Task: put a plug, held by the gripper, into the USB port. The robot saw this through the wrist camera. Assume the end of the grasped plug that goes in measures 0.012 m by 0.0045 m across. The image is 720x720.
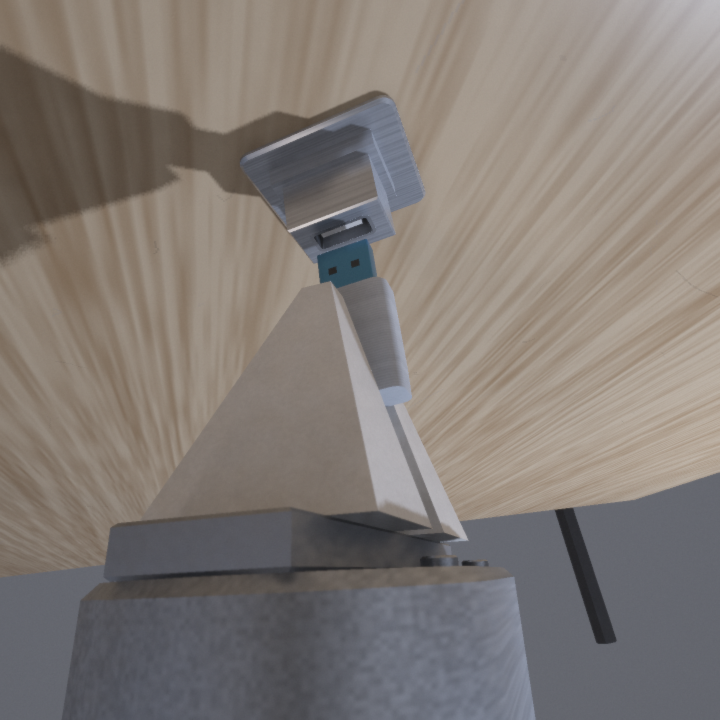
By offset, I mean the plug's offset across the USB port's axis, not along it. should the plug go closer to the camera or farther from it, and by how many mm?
closer to the camera, 1.3 mm
